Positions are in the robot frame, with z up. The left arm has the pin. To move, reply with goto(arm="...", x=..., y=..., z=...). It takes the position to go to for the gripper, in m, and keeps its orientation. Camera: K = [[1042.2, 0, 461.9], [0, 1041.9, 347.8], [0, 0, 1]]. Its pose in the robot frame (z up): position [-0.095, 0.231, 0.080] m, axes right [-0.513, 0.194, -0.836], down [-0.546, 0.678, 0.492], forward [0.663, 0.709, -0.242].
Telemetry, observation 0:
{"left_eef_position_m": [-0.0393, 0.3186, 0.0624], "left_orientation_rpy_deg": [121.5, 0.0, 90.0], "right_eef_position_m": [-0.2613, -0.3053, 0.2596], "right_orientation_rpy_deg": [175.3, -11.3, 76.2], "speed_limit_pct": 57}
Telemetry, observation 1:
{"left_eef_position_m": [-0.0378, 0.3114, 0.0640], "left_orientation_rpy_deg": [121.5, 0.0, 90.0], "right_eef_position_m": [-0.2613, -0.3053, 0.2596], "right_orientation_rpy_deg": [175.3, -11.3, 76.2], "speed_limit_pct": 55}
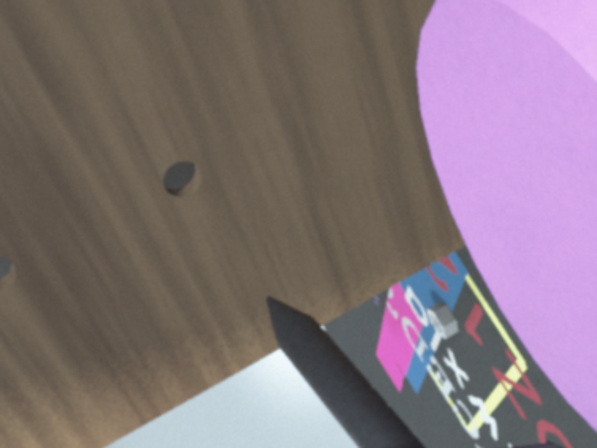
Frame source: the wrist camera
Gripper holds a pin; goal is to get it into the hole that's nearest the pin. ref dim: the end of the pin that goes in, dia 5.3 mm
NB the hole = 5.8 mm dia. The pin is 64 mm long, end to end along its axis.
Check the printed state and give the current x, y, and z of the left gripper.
[-0.0378, 0.3114, 0.0640]

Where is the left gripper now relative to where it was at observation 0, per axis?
[0.0015, -0.0072, 0.0016]

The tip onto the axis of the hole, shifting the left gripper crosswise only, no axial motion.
goto(arm="left", x=-0.0378, y=0.3146, z=0.0629)
